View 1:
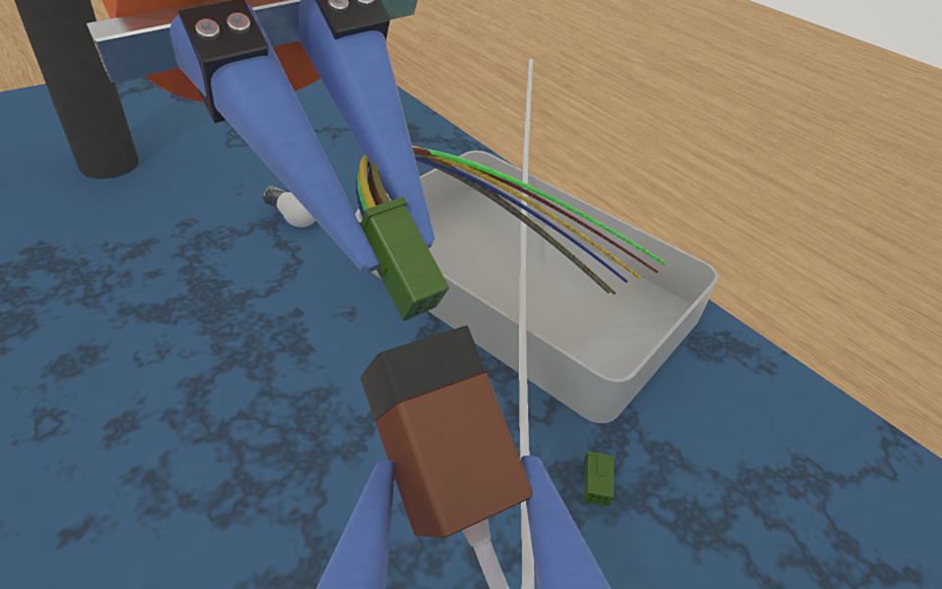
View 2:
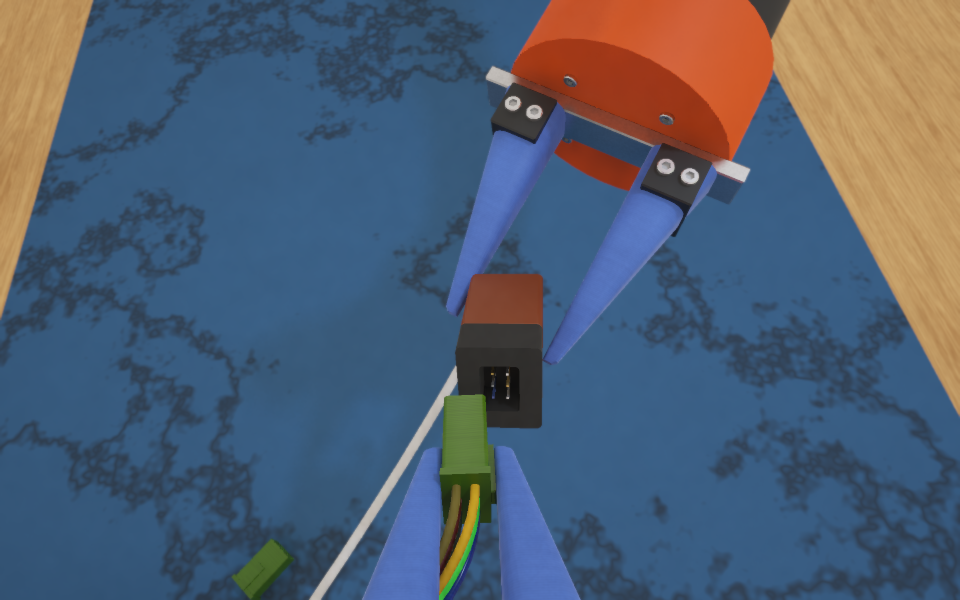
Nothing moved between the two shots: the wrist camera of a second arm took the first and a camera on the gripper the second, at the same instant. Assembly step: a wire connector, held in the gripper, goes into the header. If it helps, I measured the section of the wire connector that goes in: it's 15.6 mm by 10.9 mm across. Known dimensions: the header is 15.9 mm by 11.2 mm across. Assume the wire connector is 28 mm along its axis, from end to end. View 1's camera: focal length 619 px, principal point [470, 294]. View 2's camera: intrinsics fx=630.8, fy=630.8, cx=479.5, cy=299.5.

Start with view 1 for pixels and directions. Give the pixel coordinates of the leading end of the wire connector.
[426, 305]
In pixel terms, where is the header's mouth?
[411, 352]
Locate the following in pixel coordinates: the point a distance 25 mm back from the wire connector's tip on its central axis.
[384, 226]
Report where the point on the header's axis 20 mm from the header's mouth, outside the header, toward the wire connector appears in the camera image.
[385, 281]
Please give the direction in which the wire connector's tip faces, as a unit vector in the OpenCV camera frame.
[0.47, 0.86, -0.19]
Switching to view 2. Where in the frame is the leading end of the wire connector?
[465, 416]
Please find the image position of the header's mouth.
[499, 389]
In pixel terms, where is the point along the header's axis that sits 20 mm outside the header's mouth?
[494, 438]
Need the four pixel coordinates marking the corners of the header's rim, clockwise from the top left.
[478, 366], [519, 366], [520, 411], [481, 410]
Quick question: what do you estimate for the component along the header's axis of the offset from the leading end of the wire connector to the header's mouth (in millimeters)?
11.0 mm
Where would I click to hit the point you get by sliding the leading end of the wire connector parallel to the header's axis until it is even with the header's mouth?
[469, 390]
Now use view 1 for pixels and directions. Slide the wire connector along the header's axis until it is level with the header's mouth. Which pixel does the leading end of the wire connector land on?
[440, 343]
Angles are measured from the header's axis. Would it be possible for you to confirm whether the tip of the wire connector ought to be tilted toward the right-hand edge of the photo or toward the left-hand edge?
It ought to be tilted toward the left-hand edge.
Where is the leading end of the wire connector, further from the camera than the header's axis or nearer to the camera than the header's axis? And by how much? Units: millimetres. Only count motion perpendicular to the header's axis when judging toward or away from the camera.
further, 3.4 mm
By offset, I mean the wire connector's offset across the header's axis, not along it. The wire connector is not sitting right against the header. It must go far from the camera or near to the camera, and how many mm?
Near to the camera, by 3.4 mm.
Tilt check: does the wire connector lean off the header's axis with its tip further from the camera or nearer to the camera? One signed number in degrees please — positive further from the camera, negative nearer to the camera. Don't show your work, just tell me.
0
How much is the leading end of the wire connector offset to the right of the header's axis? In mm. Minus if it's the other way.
7.8
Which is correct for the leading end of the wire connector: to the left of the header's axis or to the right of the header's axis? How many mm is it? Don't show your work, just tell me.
right, 7.8 mm
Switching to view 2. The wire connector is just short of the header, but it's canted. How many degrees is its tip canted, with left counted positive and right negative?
+7°
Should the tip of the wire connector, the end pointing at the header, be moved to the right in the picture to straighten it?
Yes
